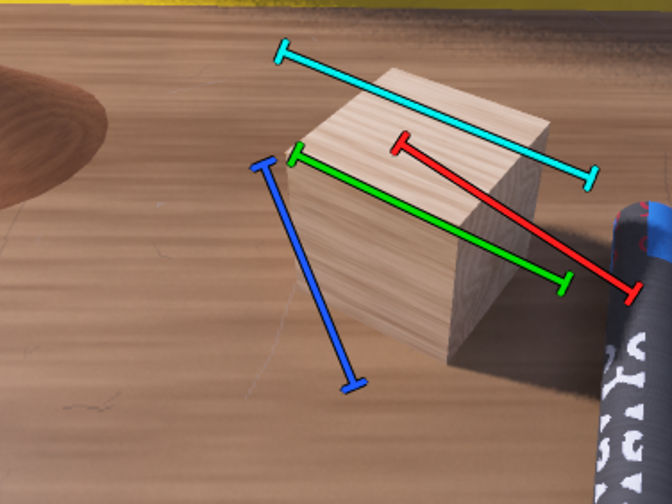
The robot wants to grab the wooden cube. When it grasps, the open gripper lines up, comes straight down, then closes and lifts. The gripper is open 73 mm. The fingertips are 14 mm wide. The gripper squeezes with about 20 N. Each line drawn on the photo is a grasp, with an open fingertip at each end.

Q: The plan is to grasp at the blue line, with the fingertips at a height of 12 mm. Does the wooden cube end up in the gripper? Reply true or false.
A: false
